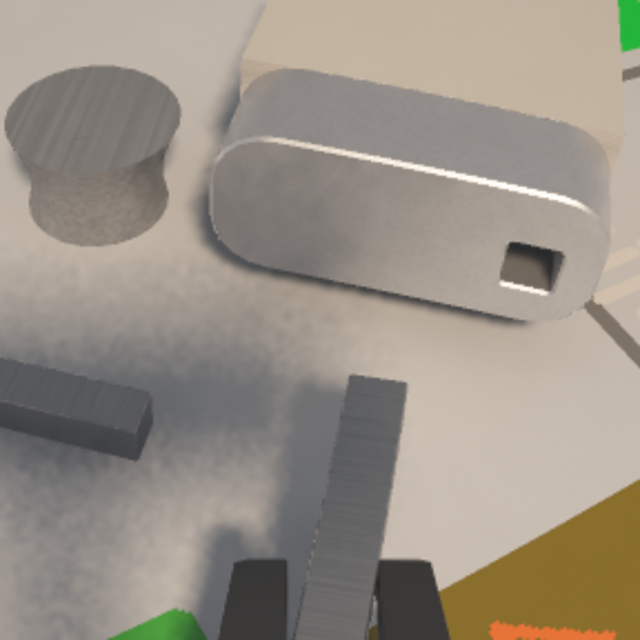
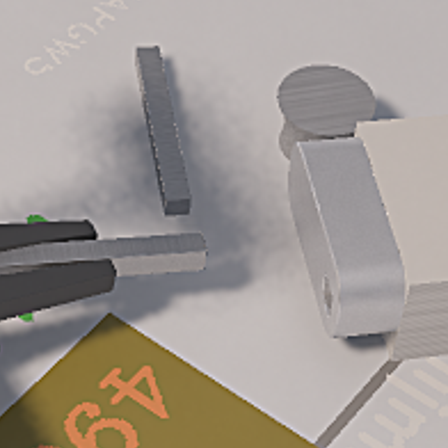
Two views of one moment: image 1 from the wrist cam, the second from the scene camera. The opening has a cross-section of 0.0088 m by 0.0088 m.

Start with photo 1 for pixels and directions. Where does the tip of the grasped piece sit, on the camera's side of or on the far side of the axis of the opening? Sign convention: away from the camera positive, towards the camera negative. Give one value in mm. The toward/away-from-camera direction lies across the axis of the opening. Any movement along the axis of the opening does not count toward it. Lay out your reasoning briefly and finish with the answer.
Photo 1: tip at (377,396), opening at (530,268)
Photo 2: tip at (203,251), opening at (327,295)
Let g be the gap along the axis, d the offset away from photo 1's camera, and s the offset to the right in photo 1
s ≈ -19.2 mm
In photo 1 it looks 18.6 mm out along the axis: 0.69 g + 0.72 d + 0.06 s = 18.6
In photo 2 it looks 33.8 mm out along the axis: 0.97 g + 0.17 d - 0.16 s = 33.8
Solving: g = 32.3 mm, d = -3.5 mm
Answer: -3.5
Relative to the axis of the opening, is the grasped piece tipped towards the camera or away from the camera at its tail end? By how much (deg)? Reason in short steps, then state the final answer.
If it were straight, the grasped piece would be seen about 51° from end-on
It's seen about 48° from end-on
Its tail end leans 51 - 48 = 3° towards the camera, so its tip points away from the camera
Answer: towards, 3°
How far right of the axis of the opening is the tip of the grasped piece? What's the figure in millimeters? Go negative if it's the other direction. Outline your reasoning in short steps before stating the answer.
Tip at (377,396), opening at (530,268)
Gap along the axis ≈ 32.2 mm
Pushed straight in, it lands at (409,235)
Its miss has a component of 124.6 px left
Scale that way ≈ 6.49 px/mm
Offset = 124.6 / 6.49 = 19.2 mm
Answer: -19.2
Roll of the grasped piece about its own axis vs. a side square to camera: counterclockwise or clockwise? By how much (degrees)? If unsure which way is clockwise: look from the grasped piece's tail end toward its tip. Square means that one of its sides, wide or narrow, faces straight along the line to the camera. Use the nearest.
counterclockwise, 3°
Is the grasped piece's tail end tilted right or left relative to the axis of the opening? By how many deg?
right, 1°
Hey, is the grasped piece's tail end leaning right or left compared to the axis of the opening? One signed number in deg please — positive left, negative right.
-1
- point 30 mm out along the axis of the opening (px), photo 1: (517,420)
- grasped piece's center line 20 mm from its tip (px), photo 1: (354,517)
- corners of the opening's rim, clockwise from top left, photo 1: (509,242), (565,254), (551,294), (497,282)
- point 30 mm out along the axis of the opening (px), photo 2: (223,306)
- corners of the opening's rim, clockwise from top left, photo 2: (325,273), (332,297), (328,317), (321,293)
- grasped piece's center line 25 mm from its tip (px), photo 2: (116,257)
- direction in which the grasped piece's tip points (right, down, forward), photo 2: [0.96, -0.09, 0.25]
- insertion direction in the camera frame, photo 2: [0.97, -0.11, 0.19]
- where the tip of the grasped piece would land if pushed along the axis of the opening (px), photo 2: (312,240)
